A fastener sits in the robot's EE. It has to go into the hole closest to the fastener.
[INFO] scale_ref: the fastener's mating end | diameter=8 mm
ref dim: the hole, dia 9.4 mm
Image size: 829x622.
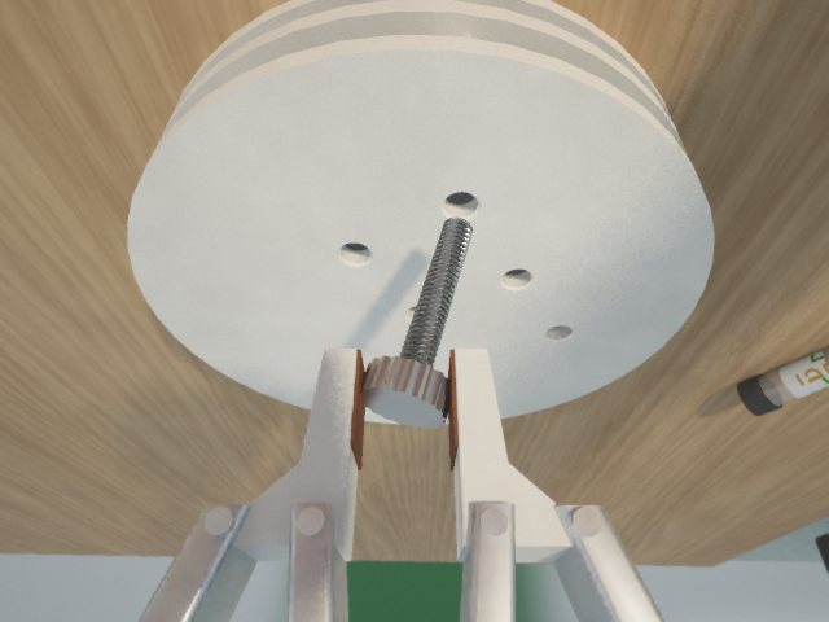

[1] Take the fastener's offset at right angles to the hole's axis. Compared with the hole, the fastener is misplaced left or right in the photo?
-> Left

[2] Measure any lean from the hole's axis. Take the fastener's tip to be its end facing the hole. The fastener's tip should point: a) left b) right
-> a

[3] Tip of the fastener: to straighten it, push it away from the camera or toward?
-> Away

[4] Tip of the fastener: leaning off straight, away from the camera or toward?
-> Toward

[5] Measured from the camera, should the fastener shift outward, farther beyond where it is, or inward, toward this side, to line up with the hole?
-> Outward
